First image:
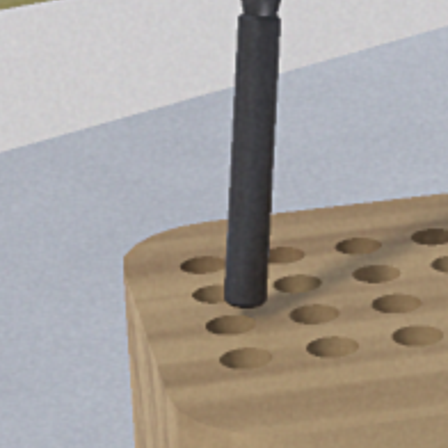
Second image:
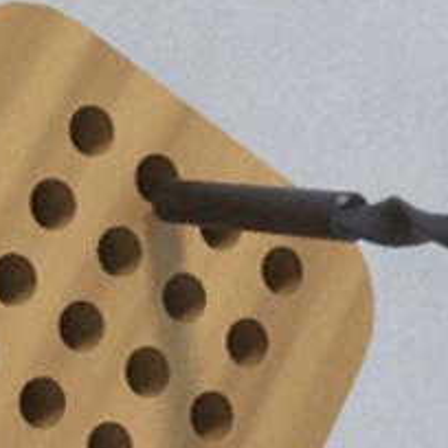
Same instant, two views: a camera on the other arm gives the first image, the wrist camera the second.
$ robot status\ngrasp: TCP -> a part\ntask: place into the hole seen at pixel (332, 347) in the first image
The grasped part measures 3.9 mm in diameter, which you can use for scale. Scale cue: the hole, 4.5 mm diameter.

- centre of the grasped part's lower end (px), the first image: [245, 303]
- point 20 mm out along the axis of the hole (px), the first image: [321, 123]
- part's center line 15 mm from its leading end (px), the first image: [253, 136]
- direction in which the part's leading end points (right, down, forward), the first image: [-0.05, 1.00, 0.07]
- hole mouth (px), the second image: [53, 204]
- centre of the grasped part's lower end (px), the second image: [168, 200]
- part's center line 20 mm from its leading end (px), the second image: [306, 213]
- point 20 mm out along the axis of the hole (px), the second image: [178, 178]
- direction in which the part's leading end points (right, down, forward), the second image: [-0.45, -0.10, 0.89]
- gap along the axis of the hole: 1.3 mm
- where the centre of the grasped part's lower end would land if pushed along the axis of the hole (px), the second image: [160, 202]
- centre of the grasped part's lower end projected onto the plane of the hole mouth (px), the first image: [245, 317]
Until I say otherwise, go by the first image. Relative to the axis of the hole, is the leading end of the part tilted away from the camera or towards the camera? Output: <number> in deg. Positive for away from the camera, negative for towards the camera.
-6
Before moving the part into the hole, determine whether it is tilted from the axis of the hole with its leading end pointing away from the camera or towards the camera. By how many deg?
6° towards
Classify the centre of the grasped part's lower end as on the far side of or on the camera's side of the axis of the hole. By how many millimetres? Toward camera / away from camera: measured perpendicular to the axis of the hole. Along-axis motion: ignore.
7.6 mm to the far side
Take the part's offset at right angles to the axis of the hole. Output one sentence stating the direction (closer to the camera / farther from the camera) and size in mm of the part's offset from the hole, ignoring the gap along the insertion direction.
The part is 7.6 mm farther from the camera.
